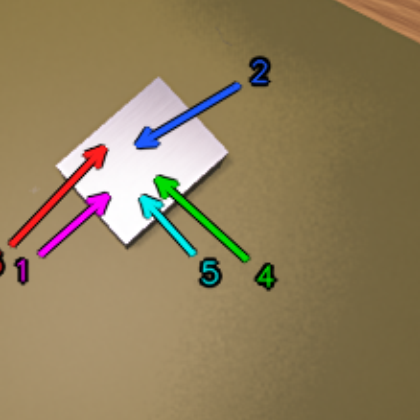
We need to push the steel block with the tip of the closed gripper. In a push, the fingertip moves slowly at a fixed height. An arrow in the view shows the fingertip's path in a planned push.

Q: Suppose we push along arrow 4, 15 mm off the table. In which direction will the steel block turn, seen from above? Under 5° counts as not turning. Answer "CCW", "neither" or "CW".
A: neither
